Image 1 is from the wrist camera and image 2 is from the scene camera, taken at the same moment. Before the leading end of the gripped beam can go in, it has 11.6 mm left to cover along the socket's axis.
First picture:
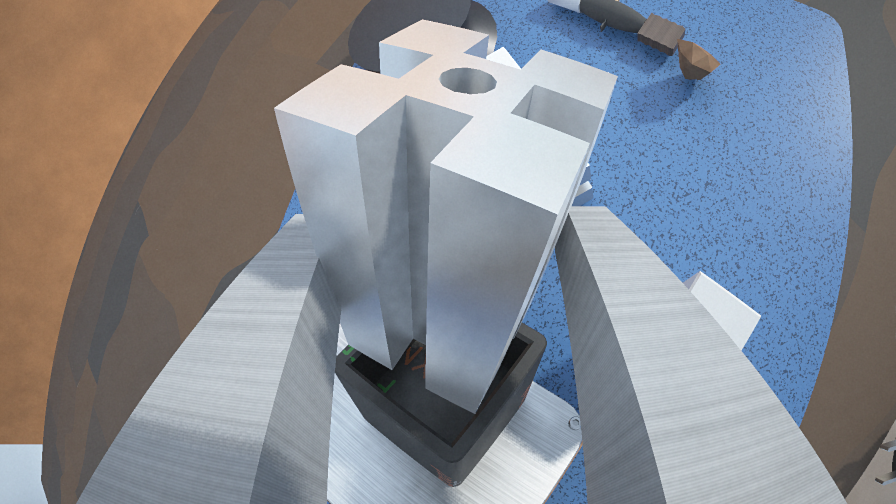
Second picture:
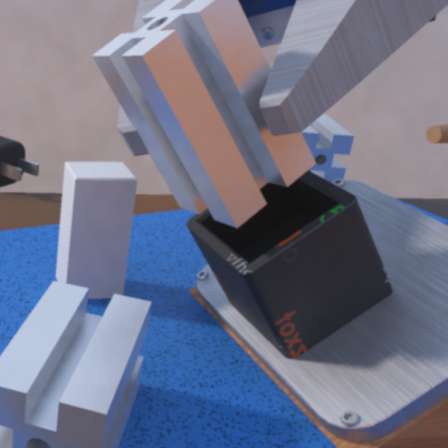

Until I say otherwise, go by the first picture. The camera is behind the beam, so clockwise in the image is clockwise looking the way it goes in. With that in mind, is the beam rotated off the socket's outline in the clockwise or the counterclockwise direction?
It's rotated off in the counterclockwise direction.
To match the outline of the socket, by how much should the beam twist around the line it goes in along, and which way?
Clockwise, 10°.
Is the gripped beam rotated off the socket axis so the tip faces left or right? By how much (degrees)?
4° left
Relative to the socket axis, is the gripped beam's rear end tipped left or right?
Right
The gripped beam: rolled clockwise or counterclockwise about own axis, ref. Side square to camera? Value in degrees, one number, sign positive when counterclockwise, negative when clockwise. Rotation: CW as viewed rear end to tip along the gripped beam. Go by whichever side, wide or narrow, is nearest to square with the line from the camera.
-24
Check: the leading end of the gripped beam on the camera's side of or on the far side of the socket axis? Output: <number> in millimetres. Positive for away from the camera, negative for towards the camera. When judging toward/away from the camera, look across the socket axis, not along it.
+1.6
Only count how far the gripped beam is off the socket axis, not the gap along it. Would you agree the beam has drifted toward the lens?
No
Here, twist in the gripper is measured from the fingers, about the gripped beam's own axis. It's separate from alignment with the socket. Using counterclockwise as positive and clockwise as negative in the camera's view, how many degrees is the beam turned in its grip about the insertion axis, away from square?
-29°
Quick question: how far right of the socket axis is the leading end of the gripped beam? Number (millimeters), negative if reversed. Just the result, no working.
+1.5
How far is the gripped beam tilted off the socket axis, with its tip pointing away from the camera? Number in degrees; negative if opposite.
+4
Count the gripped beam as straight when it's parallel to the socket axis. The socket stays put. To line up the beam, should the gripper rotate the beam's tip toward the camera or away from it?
Rotate the tip 4° toward the camera.
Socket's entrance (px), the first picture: [439, 354]
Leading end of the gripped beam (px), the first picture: [444, 323]
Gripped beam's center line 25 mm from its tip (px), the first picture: [451, 252]
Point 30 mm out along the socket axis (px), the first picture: [433, 277]
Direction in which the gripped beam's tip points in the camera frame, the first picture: [-0.05, 0.61, 0.79]
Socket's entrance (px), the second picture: [264, 211]
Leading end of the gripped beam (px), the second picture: [244, 186]
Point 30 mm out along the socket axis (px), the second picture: [227, 134]
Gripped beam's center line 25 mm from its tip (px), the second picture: [207, 118]
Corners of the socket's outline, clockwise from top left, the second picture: [198, 220], [278, 166], [338, 200], [248, 261]
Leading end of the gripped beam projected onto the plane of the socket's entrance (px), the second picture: [258, 214]
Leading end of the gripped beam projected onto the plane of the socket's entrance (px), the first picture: [445, 348]
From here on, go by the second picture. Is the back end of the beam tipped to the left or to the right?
left
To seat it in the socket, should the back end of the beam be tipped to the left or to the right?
right
